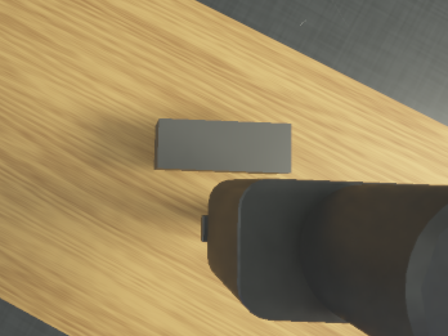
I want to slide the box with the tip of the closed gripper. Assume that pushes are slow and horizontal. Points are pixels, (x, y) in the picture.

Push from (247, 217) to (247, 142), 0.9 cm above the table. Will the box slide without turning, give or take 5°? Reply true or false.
false
